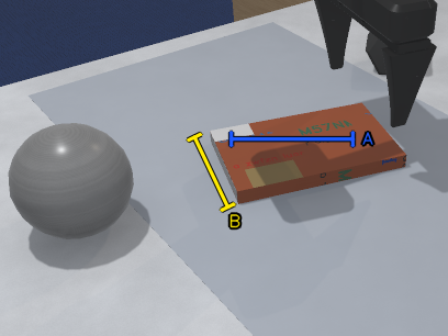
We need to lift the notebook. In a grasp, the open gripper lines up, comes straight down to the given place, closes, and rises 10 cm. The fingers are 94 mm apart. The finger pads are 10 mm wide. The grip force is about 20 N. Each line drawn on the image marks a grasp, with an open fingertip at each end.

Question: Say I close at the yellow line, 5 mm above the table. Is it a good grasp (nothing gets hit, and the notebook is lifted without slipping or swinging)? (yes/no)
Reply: no
